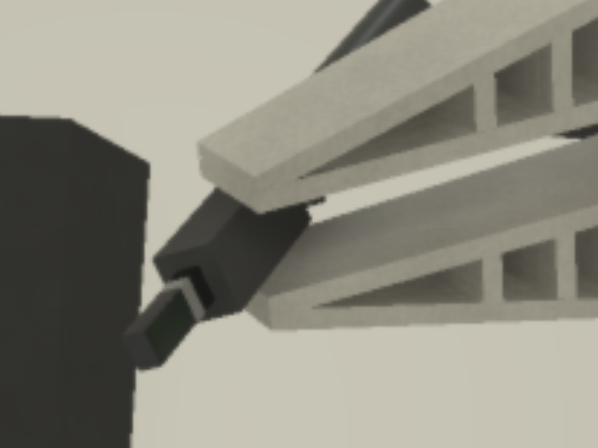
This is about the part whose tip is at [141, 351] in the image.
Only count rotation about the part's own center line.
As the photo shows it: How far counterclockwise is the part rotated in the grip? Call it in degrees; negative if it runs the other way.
18

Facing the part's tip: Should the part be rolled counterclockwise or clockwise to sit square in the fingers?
Clockwise
